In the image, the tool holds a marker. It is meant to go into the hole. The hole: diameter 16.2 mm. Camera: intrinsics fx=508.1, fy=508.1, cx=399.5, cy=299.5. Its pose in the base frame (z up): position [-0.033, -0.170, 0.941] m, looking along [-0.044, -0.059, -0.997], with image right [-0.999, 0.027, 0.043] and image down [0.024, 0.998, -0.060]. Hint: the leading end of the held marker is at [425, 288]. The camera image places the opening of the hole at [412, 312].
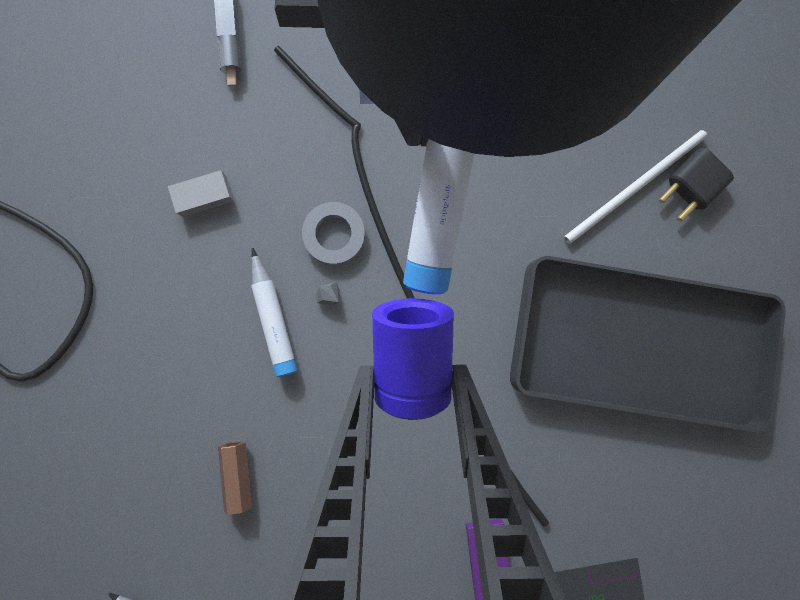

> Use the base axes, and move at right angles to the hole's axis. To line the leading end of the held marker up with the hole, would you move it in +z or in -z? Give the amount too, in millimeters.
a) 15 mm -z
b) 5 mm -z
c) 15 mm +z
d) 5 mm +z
c
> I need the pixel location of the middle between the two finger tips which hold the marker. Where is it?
[451, 140]
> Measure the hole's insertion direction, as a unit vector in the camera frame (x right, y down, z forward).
[0.01, 0.94, 0.35]
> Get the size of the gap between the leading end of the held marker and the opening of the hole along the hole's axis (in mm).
2 mm
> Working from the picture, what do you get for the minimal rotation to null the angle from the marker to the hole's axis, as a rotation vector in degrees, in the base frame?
[-5, 4, 9]
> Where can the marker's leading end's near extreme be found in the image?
[425, 293]
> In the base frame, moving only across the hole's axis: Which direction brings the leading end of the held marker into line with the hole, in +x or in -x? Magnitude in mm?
+x, 5 mm
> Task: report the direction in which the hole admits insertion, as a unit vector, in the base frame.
[0.00, 0.92, -0.40]
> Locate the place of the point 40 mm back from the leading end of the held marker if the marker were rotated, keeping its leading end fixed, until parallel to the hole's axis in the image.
[426, 166]
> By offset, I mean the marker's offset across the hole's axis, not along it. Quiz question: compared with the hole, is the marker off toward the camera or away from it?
Away from it
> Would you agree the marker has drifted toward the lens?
No
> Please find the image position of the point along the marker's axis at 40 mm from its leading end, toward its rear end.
[447, 167]
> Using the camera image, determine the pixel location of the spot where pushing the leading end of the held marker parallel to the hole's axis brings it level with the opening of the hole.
[424, 294]
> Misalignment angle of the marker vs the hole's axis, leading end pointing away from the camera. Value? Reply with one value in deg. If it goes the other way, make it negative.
-5.5
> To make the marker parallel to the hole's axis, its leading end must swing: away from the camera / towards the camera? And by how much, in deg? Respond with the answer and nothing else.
away, 5.5°
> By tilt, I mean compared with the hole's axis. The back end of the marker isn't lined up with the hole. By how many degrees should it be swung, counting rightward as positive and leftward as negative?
-9.6°
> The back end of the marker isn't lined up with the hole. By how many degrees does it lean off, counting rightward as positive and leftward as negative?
+9.6°
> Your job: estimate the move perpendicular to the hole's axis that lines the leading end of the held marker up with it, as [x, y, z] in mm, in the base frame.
[5.3, 6.5, 15.0]
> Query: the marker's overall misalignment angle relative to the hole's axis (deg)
11.0°
